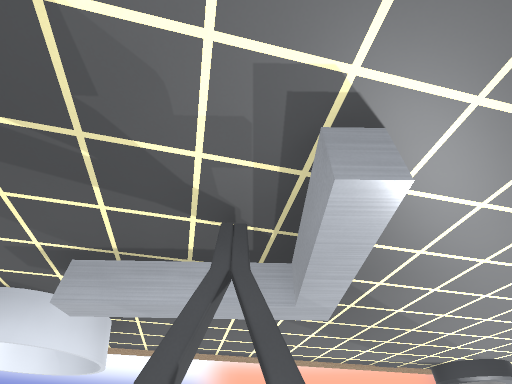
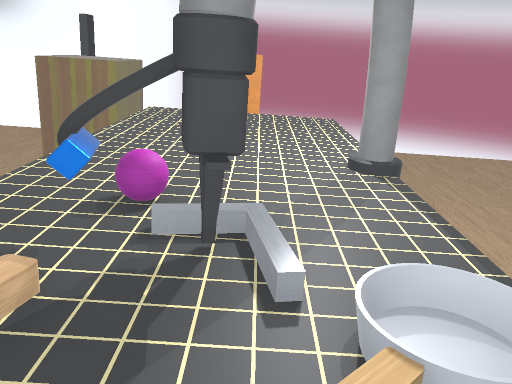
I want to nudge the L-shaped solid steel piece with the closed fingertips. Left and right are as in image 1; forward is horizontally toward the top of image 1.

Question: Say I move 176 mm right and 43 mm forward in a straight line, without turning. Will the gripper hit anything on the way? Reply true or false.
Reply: true
